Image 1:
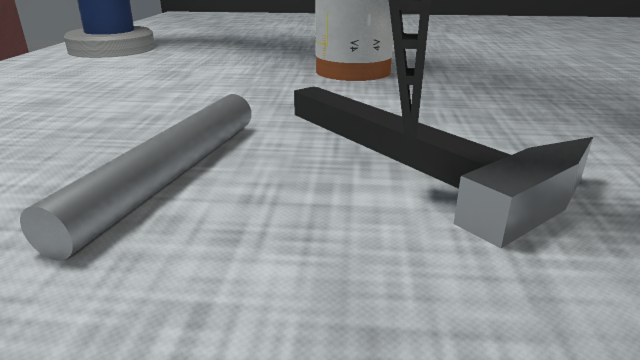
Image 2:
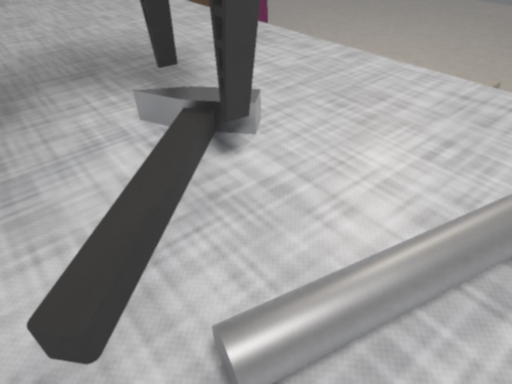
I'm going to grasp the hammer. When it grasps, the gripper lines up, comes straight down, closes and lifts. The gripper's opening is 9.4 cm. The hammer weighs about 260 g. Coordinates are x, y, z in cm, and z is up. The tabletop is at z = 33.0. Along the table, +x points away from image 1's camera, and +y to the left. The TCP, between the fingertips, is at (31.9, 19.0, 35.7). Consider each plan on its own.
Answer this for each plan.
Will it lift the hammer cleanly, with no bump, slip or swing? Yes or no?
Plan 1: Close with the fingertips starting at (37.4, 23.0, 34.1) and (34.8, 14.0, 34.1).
No
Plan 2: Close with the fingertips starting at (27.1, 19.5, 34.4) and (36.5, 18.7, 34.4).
Yes
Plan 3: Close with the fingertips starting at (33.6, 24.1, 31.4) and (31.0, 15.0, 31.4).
No
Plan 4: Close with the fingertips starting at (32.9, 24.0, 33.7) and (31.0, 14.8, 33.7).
Yes
